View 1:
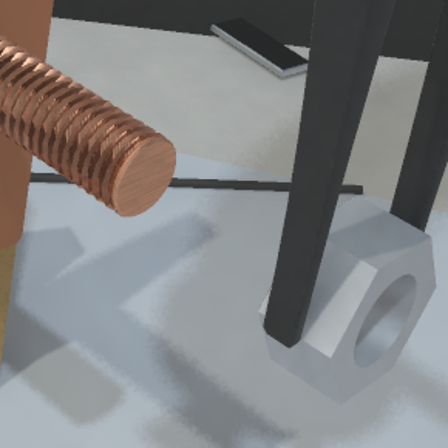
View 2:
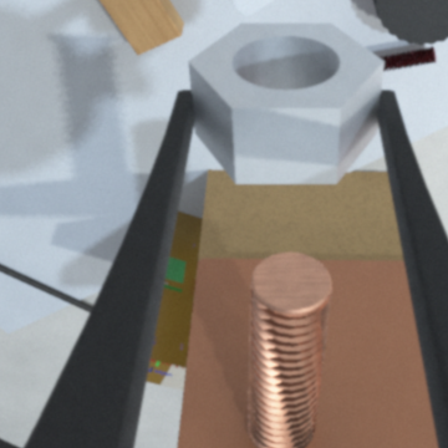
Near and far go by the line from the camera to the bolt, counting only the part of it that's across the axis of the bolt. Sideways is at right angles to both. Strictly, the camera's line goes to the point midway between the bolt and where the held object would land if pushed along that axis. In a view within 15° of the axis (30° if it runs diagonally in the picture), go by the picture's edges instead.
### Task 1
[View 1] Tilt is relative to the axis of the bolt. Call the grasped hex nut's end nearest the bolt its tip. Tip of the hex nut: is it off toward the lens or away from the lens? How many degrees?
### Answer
Toward the lens, 2°
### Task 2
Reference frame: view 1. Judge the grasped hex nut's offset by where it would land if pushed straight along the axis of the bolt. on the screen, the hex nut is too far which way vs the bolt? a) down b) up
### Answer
b
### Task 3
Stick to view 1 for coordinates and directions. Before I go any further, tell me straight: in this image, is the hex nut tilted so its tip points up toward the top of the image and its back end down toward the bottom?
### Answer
No
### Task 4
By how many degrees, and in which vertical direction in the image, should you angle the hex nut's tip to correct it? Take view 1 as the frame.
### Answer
2° up
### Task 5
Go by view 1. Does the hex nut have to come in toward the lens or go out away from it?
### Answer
in
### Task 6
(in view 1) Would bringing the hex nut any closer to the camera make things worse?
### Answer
No
